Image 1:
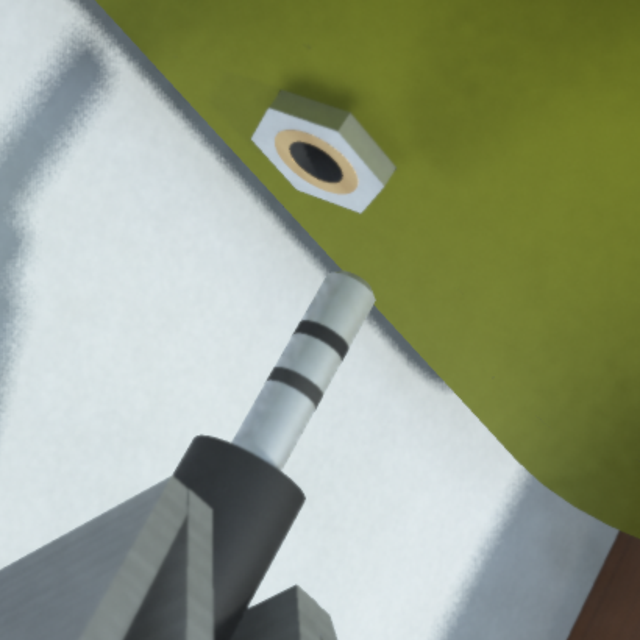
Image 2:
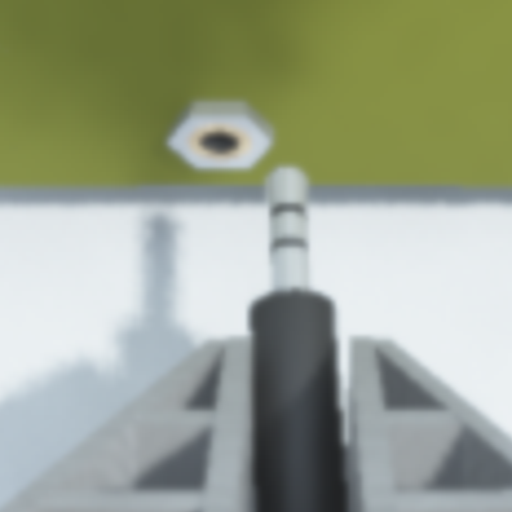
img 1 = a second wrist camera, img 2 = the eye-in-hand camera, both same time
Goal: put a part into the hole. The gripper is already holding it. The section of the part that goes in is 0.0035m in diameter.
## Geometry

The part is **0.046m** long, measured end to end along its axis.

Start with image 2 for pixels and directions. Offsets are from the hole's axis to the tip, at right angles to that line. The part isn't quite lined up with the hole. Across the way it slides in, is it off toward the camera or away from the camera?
toward
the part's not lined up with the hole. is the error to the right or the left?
to the right
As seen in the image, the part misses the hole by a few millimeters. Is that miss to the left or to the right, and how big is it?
To the right, 6 mm
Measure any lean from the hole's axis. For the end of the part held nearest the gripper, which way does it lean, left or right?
right
